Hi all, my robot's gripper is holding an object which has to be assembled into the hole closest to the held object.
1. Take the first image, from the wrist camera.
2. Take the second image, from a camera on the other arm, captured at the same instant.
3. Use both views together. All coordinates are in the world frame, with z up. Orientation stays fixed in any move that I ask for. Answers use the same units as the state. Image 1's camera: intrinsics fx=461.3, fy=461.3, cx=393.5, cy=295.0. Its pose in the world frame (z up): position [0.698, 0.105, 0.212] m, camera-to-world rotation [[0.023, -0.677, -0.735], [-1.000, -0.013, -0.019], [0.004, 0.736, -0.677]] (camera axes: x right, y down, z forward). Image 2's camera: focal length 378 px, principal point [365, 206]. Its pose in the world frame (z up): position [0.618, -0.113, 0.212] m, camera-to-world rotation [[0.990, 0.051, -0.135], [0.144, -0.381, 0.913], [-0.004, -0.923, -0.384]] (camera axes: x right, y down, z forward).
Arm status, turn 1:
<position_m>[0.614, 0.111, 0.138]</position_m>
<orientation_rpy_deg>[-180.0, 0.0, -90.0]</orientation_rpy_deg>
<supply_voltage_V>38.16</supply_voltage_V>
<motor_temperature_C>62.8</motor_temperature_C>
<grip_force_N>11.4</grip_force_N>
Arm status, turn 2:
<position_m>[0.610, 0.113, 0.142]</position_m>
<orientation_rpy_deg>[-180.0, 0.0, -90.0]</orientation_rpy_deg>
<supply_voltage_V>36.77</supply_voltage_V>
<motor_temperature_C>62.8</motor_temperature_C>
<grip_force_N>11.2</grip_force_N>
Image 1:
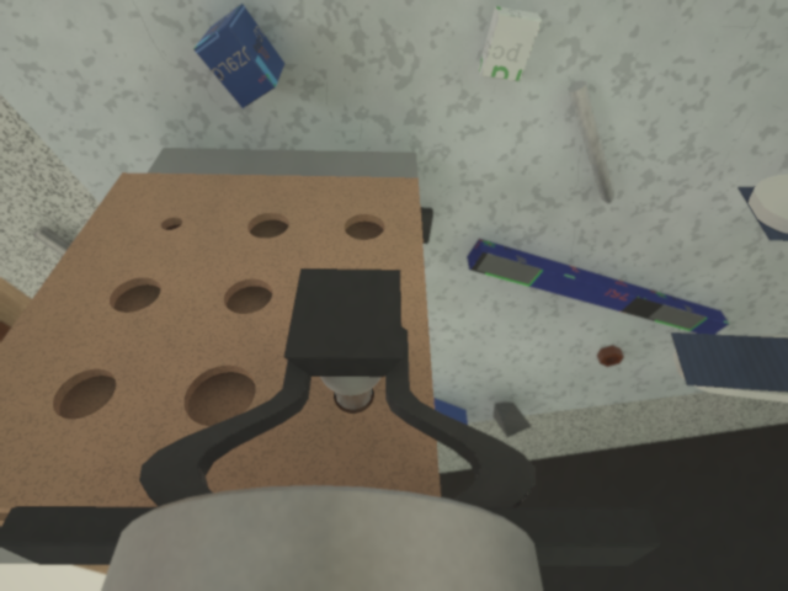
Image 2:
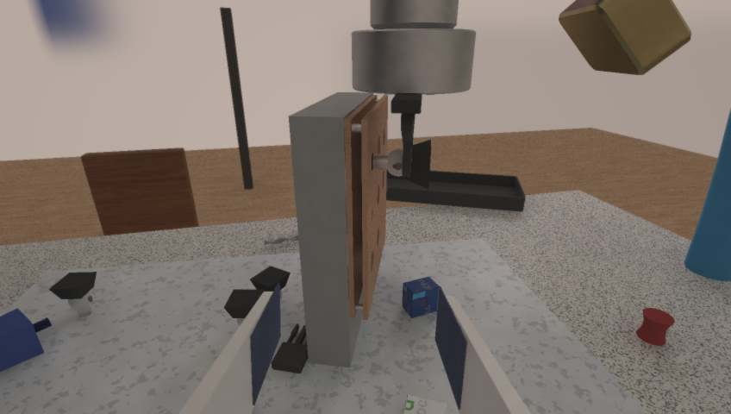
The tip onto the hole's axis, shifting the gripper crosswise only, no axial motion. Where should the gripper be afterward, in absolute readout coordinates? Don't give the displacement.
[0.610, 0.113, 0.142]
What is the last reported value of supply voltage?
36.77 V
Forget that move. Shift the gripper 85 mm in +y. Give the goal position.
[0.610, 0.198, 0.142]
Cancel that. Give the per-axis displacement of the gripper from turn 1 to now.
[-0.004, 0.002, 0.004]
